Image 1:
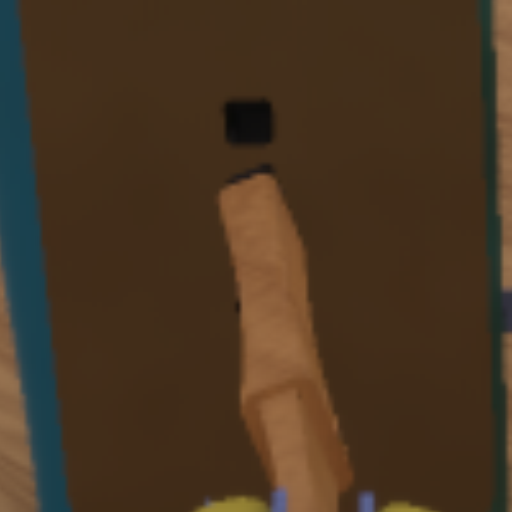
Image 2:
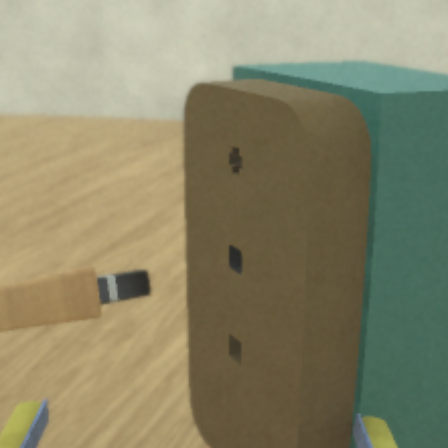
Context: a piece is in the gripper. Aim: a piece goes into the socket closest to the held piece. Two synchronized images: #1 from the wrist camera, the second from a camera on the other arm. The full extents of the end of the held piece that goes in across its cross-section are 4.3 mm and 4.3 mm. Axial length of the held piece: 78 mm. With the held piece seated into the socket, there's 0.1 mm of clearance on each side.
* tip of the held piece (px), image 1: (256, 192)
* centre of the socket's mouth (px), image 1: (248, 122)
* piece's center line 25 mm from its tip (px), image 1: (272, 290)
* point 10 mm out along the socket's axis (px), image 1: (241, 159)
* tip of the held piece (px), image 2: (143, 282)
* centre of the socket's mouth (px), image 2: (235, 259)
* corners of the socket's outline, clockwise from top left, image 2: (229, 243), (241, 251), (241, 275), (229, 267)
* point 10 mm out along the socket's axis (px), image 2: (184, 269)
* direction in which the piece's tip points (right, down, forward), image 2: [0.82, -0.16, 0.55]
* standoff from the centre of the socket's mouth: 0.0183 m
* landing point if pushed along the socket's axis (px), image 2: (240, 263)
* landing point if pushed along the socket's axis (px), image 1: (269, 122)

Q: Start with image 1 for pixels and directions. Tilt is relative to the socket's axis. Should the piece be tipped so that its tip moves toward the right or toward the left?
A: Its tip should move toward the right.

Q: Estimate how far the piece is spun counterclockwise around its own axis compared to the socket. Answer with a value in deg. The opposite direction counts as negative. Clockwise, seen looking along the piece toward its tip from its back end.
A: 18

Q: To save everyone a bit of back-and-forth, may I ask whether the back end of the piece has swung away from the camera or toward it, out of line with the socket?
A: Toward

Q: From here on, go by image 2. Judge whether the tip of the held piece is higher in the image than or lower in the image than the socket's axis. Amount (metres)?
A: 0.0009 m lower
